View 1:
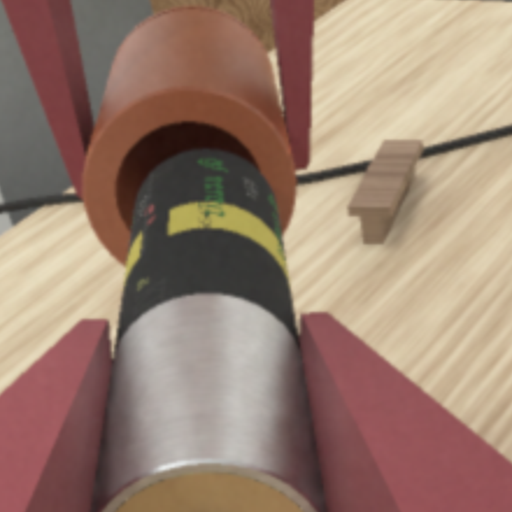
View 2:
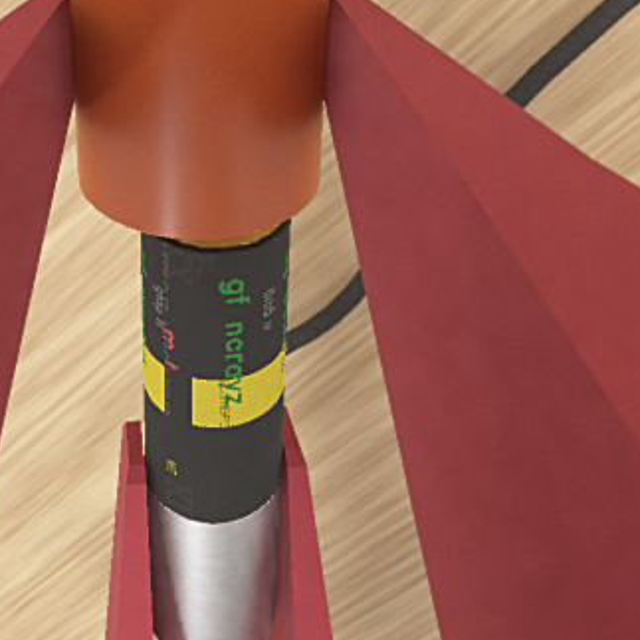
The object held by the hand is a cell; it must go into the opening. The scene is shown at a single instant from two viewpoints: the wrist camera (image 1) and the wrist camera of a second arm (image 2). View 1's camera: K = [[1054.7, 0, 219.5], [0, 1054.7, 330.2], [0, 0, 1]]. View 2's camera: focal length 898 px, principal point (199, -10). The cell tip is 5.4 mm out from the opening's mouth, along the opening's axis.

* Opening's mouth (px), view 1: (189, 193)
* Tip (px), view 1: (206, 217)
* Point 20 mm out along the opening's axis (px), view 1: (187, 257)
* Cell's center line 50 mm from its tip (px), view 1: (208, 445)
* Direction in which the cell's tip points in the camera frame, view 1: [-0.01, -0.49, 0.87]
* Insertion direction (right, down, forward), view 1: [-0.01, -0.49, 0.87]
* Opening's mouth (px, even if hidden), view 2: (199, 173)
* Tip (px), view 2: (215, 207)
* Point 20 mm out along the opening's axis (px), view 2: (198, 316)
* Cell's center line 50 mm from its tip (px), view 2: (212, 525)
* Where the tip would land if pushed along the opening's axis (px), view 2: (215, 167)
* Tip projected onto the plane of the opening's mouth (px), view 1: (206, 200)
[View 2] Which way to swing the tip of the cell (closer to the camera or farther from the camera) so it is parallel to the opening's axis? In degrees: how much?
0°
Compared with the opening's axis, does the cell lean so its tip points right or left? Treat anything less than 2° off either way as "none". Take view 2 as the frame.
none
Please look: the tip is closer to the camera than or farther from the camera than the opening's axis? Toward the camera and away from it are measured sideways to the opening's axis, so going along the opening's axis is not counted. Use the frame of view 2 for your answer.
Farther
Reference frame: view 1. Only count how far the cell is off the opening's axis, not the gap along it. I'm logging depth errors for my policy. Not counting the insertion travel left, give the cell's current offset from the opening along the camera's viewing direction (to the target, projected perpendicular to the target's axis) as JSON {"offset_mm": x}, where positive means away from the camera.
{"offset_mm": 1.1}
